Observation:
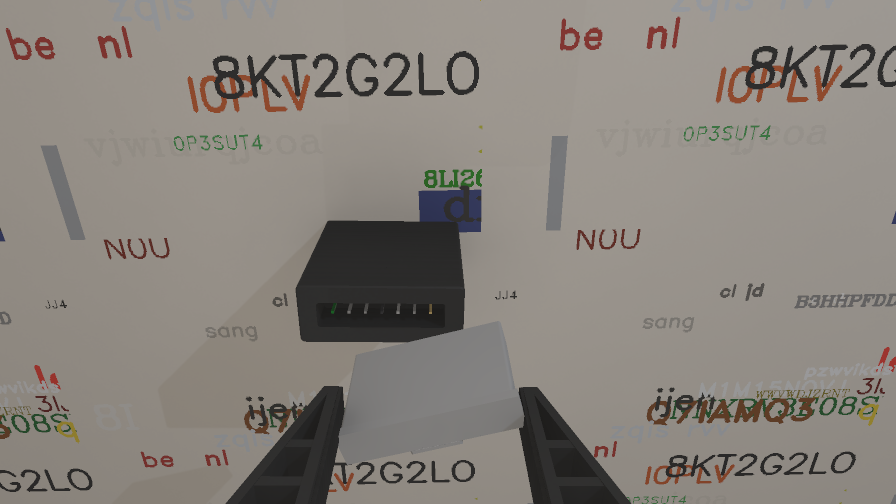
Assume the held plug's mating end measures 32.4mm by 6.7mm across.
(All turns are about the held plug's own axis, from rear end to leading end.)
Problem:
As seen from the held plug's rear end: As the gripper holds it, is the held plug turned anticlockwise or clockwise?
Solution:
Anticlockwise
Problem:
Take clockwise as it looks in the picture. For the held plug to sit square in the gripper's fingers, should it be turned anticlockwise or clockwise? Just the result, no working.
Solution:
Clockwise
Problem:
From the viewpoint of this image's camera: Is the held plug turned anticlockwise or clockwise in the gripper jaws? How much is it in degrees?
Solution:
Anticlockwise, 16.4 degrees
